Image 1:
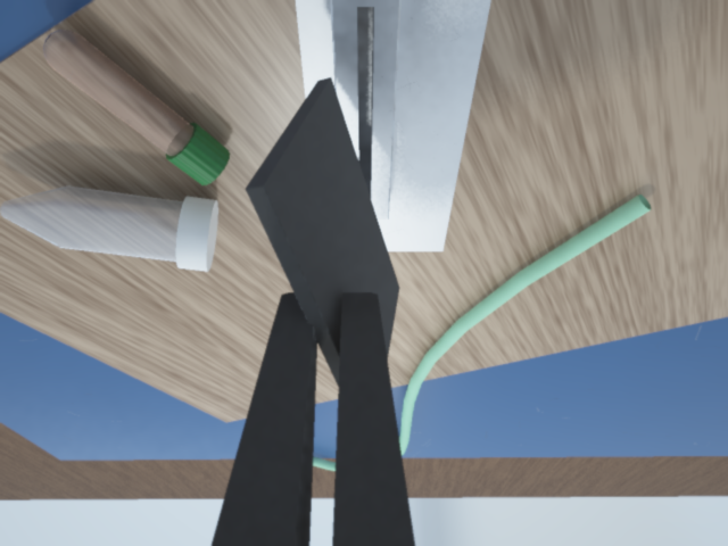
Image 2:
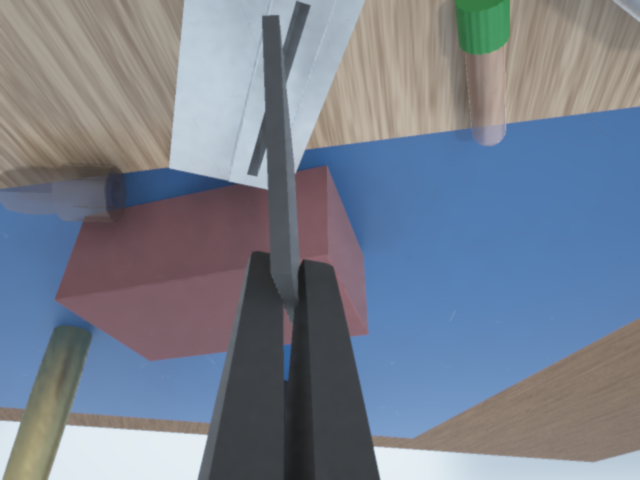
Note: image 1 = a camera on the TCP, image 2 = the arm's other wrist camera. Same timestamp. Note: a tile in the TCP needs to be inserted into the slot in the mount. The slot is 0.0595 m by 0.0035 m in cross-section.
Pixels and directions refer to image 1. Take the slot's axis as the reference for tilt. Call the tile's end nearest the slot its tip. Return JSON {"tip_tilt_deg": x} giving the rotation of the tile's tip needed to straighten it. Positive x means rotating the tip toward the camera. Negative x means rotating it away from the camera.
{"tip_tilt_deg": 16}

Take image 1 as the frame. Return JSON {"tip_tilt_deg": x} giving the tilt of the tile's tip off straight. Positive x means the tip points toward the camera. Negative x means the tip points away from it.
{"tip_tilt_deg": -16}

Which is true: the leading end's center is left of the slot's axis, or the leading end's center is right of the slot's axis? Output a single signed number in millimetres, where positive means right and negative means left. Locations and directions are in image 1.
-0.4

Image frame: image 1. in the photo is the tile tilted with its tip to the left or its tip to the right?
right

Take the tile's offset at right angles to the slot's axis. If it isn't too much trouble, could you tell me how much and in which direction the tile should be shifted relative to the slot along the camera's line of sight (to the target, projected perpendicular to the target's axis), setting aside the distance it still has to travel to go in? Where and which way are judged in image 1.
10.7 mm toward the camera

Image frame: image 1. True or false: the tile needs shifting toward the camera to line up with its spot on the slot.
True

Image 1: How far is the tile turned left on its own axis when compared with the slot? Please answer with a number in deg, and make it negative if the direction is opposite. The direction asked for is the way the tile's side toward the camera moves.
18

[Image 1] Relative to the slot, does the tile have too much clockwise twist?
No.

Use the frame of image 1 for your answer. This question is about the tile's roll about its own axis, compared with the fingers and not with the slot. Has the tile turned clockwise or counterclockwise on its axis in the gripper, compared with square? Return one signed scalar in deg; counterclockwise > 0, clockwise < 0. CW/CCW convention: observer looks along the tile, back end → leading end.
17

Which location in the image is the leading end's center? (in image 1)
(363, 195)

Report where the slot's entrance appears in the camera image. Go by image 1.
(365, 125)

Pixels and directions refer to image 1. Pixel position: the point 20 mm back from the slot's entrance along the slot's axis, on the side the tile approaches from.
(365, 184)

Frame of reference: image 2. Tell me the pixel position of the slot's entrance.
(273, 104)

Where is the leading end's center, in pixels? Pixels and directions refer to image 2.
(281, 106)

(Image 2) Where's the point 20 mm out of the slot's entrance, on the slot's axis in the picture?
(268, 156)

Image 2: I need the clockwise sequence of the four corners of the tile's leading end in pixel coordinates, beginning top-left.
(261, 14), (279, 13), (294, 161), (283, 162)

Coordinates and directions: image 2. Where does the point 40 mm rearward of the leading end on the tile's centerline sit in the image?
(289, 266)

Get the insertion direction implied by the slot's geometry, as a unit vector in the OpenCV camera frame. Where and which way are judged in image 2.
[0.00, -0.81, 0.58]

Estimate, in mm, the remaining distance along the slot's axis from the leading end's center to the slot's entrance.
13.3 mm

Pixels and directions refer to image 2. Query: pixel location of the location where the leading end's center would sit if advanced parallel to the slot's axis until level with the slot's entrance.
(284, 72)

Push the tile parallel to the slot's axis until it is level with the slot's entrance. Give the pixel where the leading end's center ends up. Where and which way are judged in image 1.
(363, 158)

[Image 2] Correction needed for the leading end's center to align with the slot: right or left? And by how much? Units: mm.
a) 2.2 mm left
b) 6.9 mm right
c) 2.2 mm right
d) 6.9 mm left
a

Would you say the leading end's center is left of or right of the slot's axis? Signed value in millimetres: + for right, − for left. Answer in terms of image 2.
2.2
